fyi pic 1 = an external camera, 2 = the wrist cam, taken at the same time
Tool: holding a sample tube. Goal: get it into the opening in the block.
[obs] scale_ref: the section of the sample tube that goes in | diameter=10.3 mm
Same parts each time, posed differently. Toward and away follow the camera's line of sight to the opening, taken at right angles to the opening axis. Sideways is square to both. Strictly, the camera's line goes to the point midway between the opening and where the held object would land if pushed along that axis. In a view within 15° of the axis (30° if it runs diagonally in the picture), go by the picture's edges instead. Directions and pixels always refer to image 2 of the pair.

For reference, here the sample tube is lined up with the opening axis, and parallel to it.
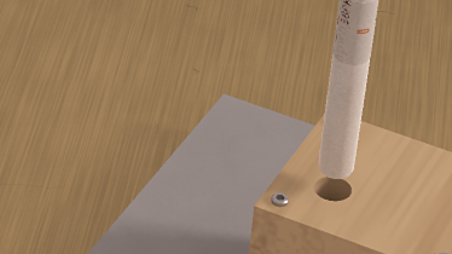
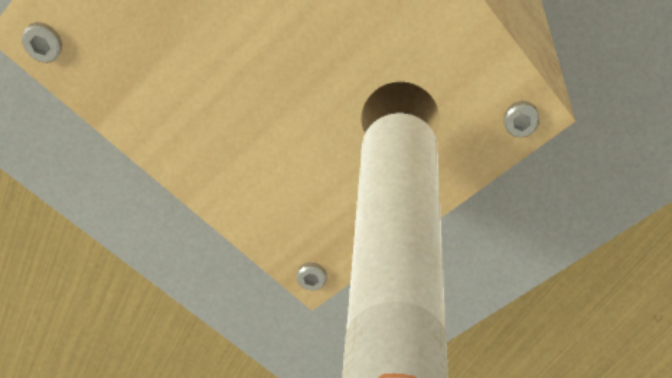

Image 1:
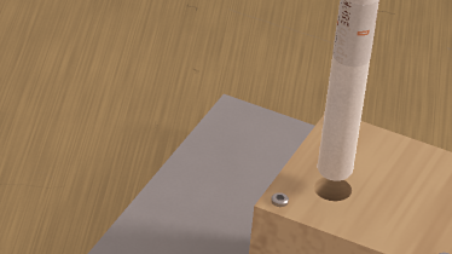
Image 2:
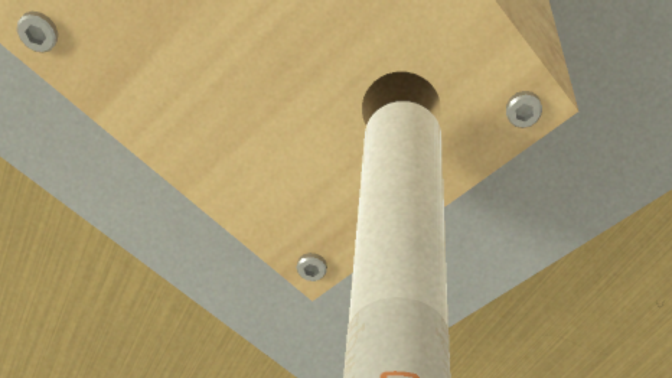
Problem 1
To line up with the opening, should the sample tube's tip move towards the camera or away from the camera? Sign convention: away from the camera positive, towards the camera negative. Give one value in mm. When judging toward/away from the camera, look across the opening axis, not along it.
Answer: 0.2
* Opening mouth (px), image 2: (401, 110)

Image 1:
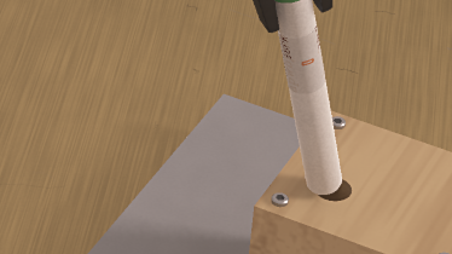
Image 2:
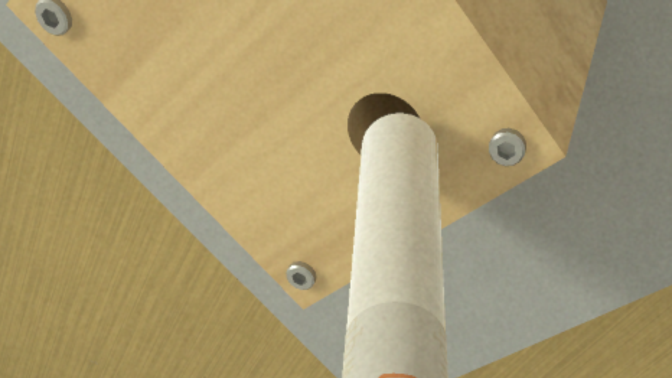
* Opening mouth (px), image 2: (385, 131)

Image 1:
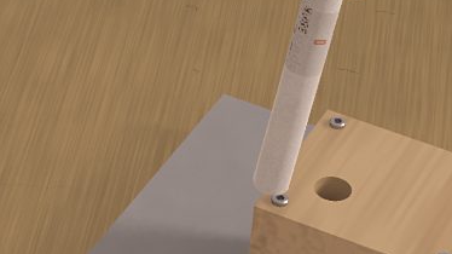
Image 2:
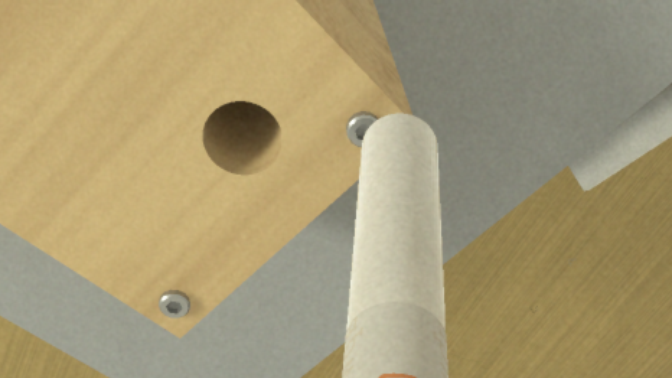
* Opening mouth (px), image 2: (242, 139)
